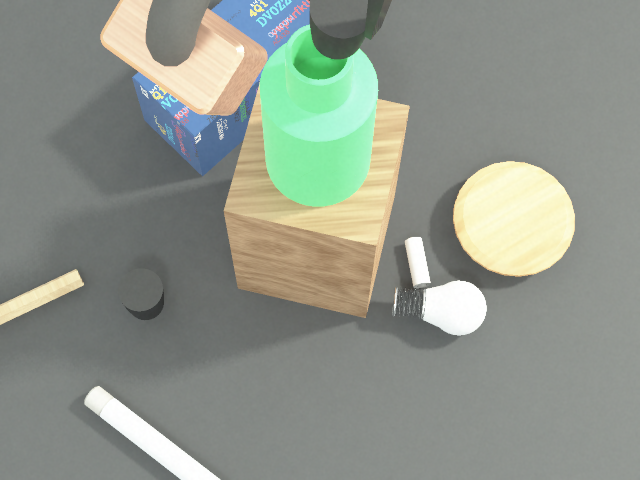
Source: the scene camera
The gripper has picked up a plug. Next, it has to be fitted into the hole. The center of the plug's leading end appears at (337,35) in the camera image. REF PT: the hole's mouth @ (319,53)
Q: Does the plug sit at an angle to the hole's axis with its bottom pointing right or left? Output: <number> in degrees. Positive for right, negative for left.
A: -3

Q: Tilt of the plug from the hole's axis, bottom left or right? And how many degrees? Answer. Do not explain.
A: 3° left

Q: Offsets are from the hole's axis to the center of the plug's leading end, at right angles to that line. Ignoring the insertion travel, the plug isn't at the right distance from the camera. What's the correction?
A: Move it farther from the camera.

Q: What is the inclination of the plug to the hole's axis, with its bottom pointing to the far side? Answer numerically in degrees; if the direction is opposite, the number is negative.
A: +5
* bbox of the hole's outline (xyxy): [290, 28, 348, 79]
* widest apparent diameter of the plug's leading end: 51 px
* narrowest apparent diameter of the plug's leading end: 47 px
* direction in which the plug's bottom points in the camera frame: [-0.06, 0.24, 0.97]
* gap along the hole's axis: 18.5 mm
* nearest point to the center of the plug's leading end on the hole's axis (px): (319,31)
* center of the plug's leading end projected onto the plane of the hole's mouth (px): (336,57)
